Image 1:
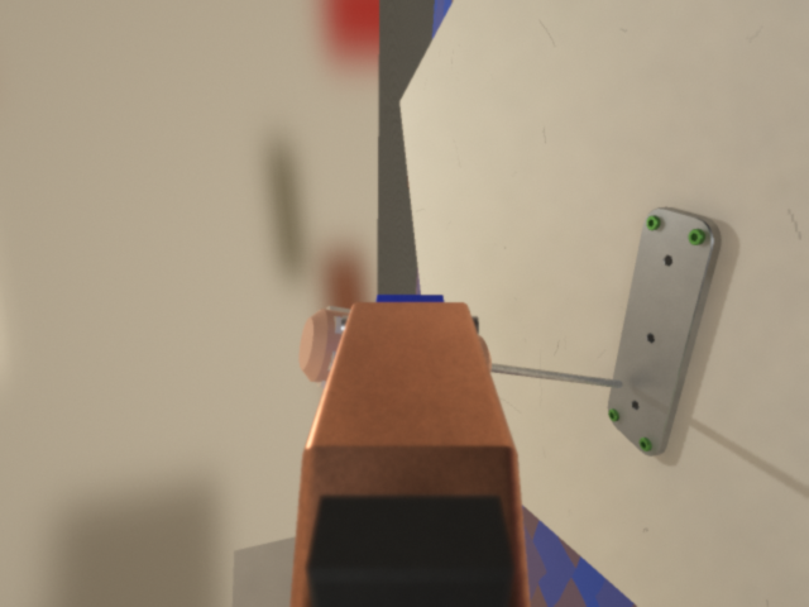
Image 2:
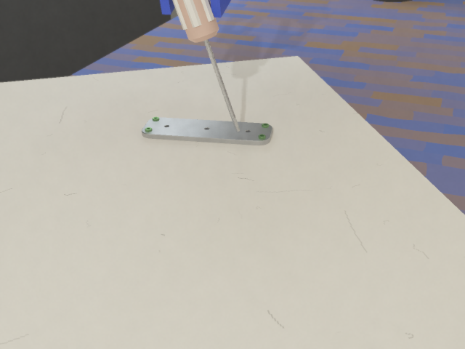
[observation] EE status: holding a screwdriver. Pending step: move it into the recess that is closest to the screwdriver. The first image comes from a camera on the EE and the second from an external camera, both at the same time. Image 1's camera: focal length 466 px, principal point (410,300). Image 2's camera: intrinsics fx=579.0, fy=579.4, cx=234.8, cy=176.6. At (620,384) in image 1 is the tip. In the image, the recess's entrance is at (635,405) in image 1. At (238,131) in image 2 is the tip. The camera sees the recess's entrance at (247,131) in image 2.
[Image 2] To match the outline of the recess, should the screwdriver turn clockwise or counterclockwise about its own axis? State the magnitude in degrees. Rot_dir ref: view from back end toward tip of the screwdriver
Hard to tell from this view: probably between 33° clockwise and 12° counterclockwise. I'd look again from closer, or from another side.
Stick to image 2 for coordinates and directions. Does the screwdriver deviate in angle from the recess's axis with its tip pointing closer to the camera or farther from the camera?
Closer
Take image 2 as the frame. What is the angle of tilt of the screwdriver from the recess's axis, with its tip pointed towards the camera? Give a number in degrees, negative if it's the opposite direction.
7
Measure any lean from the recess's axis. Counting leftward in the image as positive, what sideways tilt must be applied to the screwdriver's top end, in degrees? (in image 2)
-18°
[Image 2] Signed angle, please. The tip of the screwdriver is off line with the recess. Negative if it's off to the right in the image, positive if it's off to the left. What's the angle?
-18°
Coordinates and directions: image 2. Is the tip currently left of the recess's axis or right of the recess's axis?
Left
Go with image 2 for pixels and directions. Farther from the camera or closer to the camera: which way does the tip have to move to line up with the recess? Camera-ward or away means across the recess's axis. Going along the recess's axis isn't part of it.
Farther
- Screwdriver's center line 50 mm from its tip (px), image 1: (516,370)
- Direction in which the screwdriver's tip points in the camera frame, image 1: [0.90, 0.17, 0.41]
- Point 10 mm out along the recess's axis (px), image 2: (247,117)
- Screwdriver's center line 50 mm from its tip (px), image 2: (213,61)
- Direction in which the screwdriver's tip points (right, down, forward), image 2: [0.32, 0.87, 0.37]
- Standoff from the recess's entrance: 2.7 mm
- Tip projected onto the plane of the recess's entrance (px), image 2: (238,134)
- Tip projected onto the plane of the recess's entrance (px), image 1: (625,383)
